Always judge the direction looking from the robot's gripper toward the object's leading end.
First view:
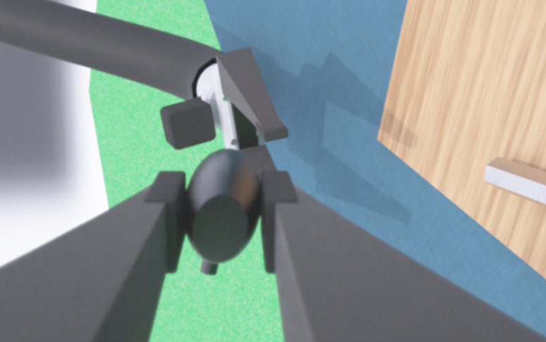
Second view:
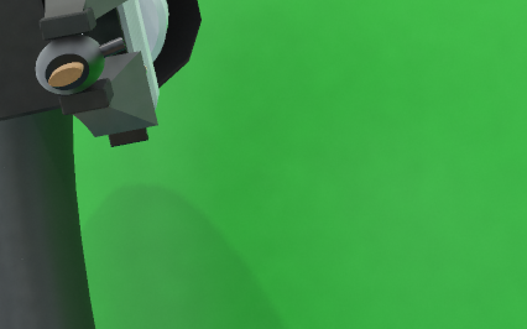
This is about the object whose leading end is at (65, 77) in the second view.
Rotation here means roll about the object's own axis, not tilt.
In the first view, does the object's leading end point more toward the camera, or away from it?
away
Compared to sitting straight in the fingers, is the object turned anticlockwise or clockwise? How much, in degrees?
11° clockwise
